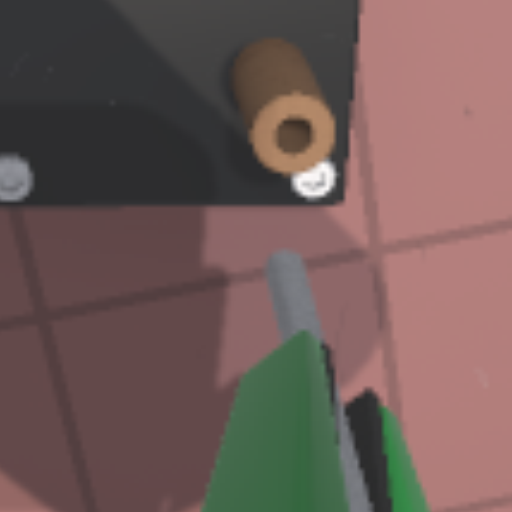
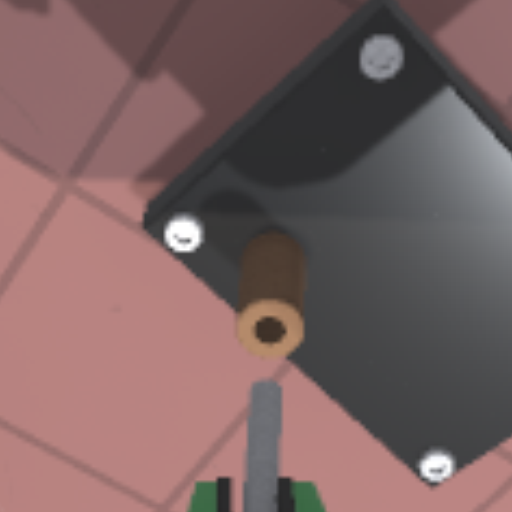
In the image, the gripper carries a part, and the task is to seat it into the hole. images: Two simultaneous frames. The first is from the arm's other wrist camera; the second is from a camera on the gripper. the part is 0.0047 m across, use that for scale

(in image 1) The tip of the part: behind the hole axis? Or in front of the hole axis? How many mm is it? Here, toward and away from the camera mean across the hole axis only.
3 mm behind
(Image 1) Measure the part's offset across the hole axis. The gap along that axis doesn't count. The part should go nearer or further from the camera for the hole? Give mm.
Nearer, 3 mm.
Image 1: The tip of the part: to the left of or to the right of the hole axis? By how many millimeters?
7 mm left
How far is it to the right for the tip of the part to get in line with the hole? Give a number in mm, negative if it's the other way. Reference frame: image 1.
+7
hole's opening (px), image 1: [294, 135]
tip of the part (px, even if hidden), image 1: [283, 265]
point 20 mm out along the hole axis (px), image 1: [319, 197]
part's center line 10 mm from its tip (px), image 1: [293, 306]
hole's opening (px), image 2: [269, 330]
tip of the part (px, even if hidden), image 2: [266, 390]
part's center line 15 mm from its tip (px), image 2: [263, 449]
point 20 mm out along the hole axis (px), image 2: [266, 400]
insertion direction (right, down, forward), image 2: [0.07, -0.65, 0.76]
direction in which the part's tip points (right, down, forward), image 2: [0.06, -0.62, 0.78]
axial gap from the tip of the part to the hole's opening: 28 mm
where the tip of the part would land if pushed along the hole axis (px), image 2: [271, 291]
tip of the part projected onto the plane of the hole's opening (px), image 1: [252, 172]
